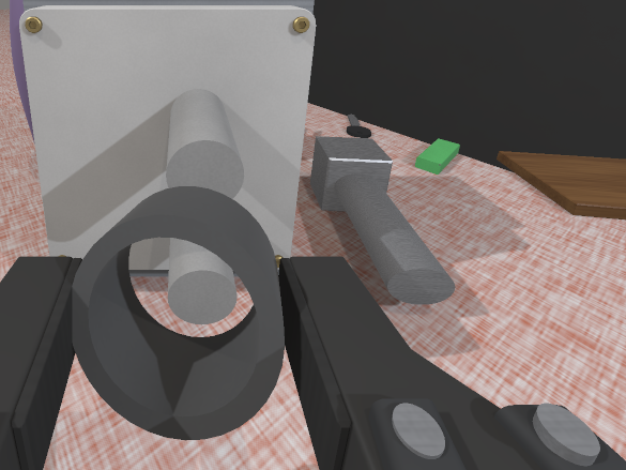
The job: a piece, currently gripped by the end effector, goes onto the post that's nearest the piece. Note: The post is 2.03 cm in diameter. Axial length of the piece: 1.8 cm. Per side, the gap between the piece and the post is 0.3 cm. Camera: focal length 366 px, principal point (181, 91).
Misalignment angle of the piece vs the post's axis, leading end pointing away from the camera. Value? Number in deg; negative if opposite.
19

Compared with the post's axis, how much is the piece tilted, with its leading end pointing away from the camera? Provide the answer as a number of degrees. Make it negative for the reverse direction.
19

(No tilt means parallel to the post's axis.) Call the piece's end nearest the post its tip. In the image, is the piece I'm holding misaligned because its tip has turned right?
Yes
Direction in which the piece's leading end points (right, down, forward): [0.21, 0.01, 0.98]
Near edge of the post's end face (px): (202, 140)

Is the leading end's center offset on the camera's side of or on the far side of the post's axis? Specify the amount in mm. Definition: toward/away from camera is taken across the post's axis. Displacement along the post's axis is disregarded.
Far side, 6 mm

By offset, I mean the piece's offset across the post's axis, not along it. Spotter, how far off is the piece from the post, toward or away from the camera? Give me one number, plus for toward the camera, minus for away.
-6 mm
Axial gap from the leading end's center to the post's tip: 25 mm
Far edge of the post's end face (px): (207, 209)
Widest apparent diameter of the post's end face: 78 px
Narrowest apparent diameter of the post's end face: 69 px
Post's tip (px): (205, 175)
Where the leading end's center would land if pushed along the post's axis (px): (189, 195)
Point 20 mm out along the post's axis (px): (211, 226)
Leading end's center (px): (191, 269)
